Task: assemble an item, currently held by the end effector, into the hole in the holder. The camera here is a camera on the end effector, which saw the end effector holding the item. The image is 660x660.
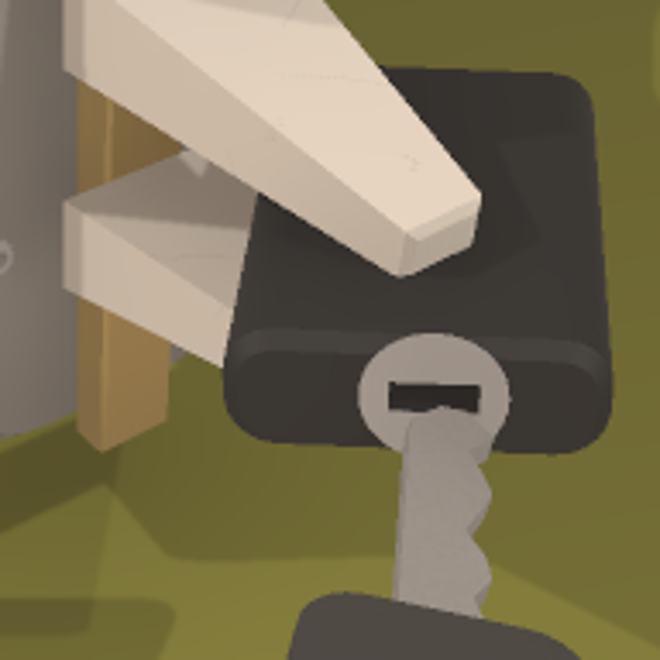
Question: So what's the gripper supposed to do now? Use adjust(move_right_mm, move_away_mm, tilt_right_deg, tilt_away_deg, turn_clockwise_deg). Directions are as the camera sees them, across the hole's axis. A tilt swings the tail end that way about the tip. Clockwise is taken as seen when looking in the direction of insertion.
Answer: adjust(-1.6, -1.5, 0, 0, -13)
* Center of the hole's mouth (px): (434, 398)
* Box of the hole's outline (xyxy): [387, 381, 481, 414]
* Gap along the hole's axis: 1 mm
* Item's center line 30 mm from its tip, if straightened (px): (441, 636)
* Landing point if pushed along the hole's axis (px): (451, 412)
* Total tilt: 0 degrees
